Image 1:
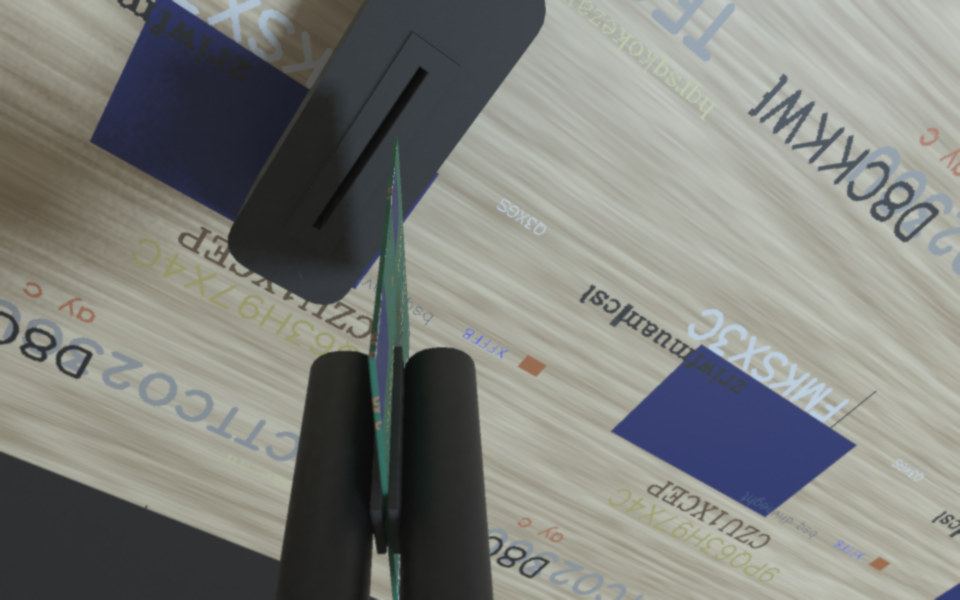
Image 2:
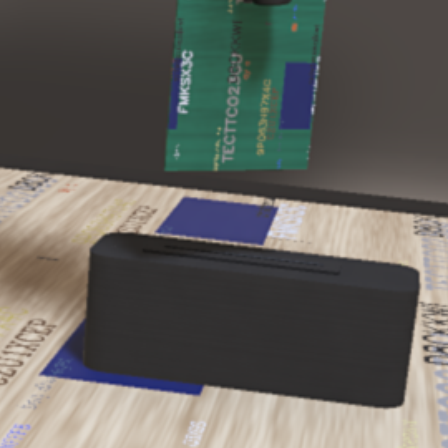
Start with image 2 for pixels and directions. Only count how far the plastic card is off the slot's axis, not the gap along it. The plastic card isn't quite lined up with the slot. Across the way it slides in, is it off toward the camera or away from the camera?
toward

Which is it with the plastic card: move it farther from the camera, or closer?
Move it farther from the camera, 14.4 mm.

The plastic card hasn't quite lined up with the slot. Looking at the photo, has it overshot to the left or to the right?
It has overshot to the left.

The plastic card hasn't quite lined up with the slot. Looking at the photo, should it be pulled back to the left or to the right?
It should be pulled back to the right.

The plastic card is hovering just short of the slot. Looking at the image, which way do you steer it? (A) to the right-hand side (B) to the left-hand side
A
